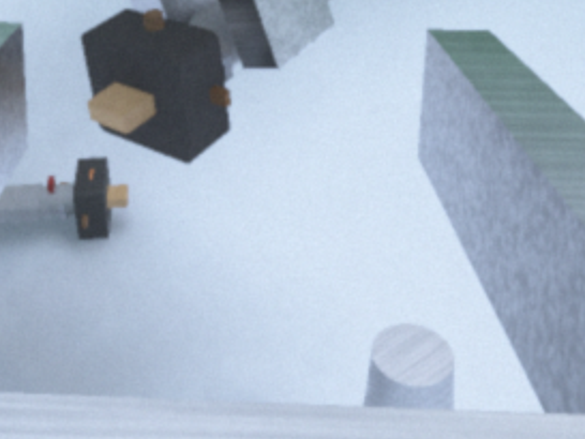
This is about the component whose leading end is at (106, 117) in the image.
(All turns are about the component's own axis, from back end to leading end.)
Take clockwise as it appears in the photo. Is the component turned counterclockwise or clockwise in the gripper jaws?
Clockwise
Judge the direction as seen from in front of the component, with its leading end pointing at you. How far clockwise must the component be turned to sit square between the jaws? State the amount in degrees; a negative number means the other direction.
-15.5
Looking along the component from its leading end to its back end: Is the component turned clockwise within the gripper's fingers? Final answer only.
Yes
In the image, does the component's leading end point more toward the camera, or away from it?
Toward
